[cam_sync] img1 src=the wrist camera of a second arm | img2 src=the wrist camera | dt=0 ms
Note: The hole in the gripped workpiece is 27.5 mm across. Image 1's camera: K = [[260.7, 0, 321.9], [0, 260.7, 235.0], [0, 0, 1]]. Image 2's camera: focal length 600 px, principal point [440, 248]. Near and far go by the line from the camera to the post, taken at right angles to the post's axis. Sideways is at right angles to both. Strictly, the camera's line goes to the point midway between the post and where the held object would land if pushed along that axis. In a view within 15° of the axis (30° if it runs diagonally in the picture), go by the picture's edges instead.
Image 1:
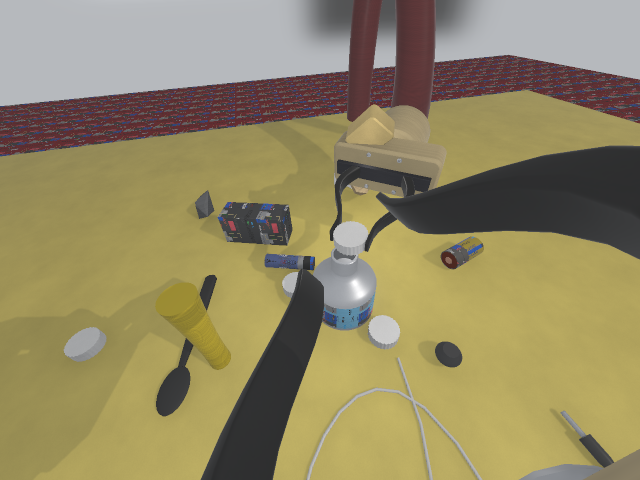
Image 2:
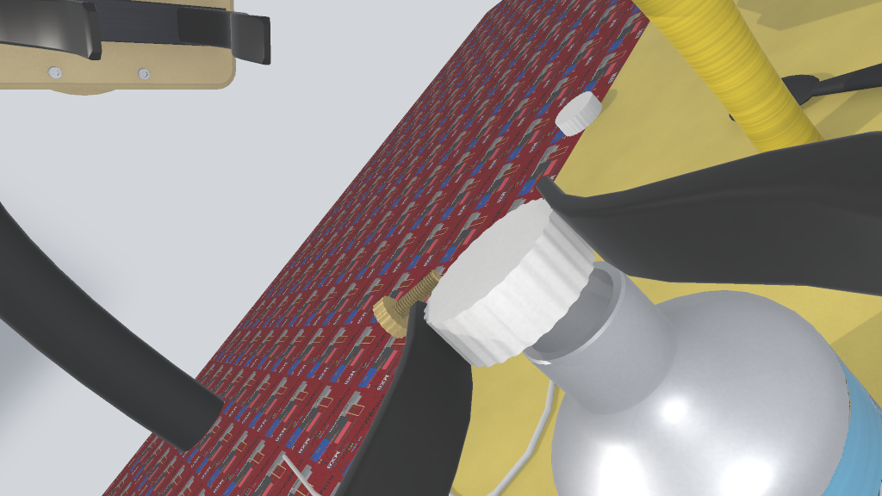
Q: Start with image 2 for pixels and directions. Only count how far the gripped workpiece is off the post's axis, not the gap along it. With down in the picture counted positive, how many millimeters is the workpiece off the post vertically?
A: 4.6 mm
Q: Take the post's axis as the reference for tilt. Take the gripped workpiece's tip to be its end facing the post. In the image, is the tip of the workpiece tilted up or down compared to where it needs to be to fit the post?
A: down
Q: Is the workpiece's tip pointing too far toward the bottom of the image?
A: Yes
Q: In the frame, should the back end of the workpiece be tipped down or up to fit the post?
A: down
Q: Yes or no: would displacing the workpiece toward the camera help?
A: No
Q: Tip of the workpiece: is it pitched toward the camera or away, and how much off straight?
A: Toward, 7°
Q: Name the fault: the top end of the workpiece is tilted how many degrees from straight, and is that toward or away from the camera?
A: 7 degrees away from the camera
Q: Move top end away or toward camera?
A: toward
